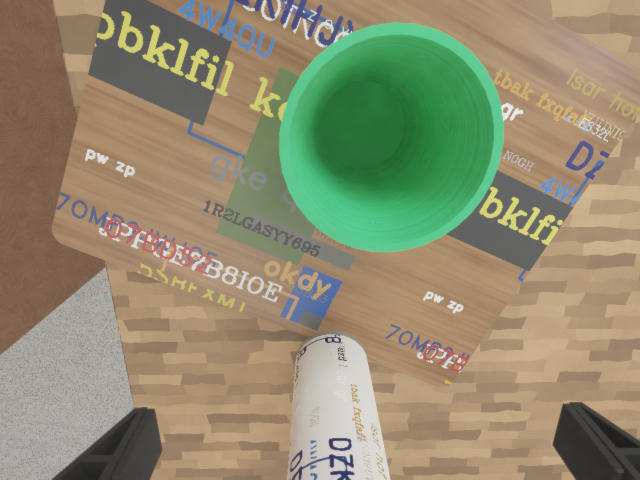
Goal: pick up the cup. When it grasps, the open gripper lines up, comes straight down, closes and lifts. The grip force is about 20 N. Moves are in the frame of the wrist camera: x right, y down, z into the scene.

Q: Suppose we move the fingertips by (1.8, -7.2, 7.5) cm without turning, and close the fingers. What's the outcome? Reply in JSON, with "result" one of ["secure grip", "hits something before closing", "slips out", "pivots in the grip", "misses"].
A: {"result": "secure grip"}

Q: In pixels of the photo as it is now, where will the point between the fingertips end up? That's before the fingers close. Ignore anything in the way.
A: (382, 182)

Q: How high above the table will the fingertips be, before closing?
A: 7.8 cm
